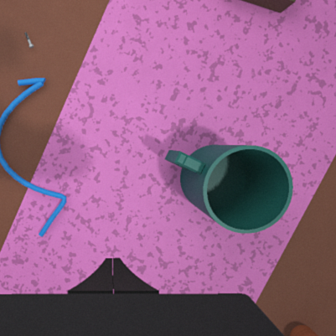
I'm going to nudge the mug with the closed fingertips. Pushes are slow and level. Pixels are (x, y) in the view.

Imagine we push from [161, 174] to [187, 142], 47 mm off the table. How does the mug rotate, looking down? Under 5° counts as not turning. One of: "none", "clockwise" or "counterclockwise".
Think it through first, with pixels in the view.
In the view, it goes mostly up.
The center of mass is at [220, 179]. Projected to the push's height, it's at [225, 181].
The push's line passes left of the center of mass.
Pushing up, left of the center of mass, turns it clockwise.
Answer: clockwise
